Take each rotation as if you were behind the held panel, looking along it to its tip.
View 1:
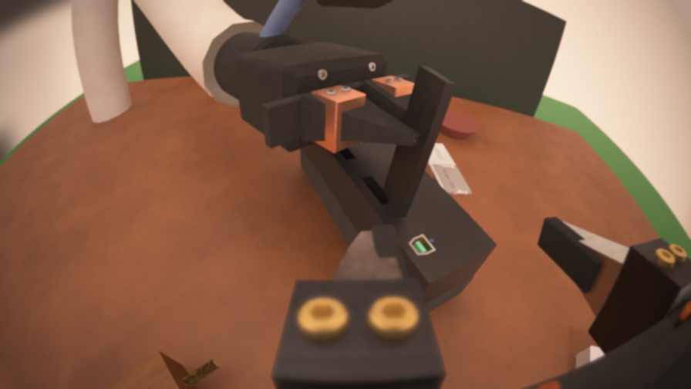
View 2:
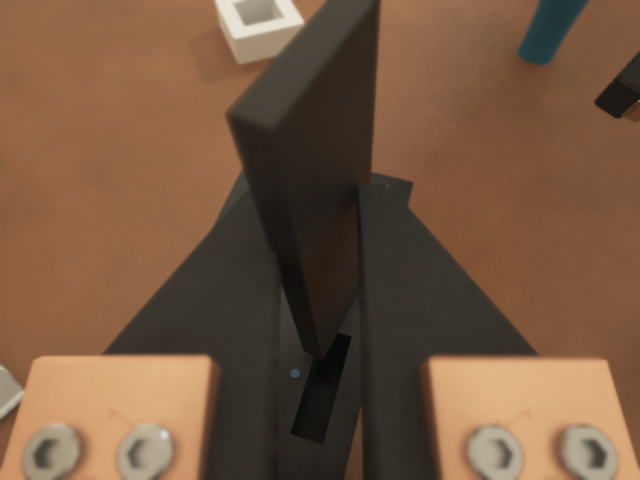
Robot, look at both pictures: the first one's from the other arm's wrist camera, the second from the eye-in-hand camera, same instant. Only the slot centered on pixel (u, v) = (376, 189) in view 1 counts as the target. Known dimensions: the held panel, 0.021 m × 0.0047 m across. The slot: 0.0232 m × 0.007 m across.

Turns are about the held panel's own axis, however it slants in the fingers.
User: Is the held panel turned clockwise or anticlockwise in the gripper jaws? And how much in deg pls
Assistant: 29° clockwise
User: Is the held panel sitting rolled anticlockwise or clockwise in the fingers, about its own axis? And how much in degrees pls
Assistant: 29° clockwise
